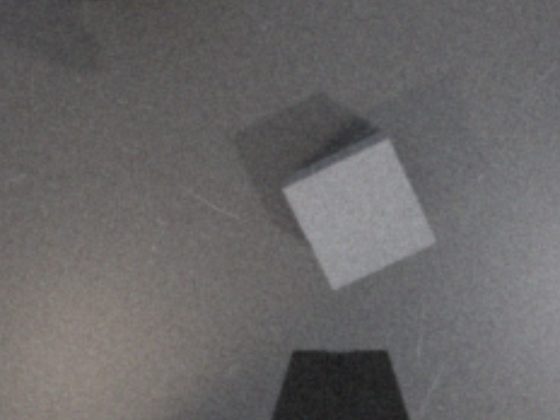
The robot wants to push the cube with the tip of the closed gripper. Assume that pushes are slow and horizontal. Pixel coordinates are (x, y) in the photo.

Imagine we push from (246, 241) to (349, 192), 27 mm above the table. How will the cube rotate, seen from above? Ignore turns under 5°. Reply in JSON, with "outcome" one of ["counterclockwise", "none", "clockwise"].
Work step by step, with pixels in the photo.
In the photo, it goes mostly right.
The center of mass is at (358, 205).
The push's line passes above the center of mass.
Pushing right, above the center of mass, turns it clockwise.
Answer: {"outcome": "clockwise"}
